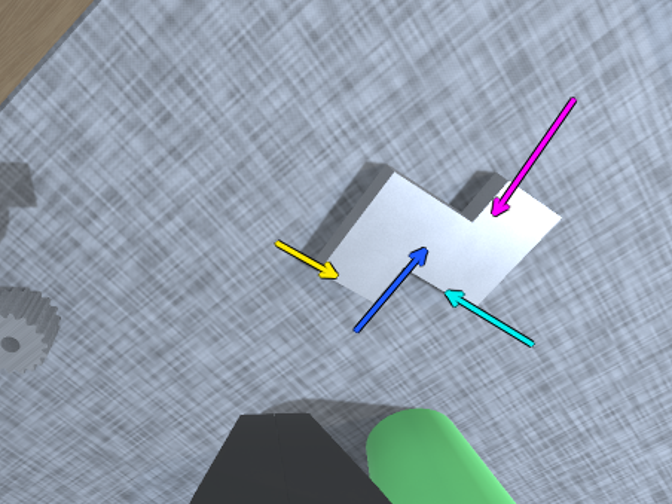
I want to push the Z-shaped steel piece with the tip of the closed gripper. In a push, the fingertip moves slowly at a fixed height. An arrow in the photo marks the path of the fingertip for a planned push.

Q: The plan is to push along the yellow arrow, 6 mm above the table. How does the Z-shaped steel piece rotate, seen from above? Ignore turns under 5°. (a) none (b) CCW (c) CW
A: b
